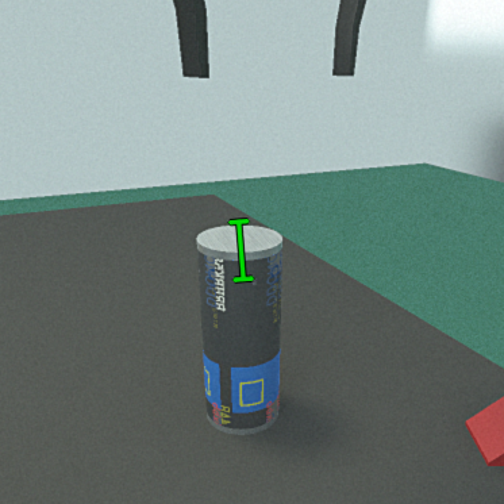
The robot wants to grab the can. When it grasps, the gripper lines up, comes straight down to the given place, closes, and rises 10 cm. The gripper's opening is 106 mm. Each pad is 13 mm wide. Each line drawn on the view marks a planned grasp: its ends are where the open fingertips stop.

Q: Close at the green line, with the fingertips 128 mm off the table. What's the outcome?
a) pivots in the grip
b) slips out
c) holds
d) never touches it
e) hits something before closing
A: c
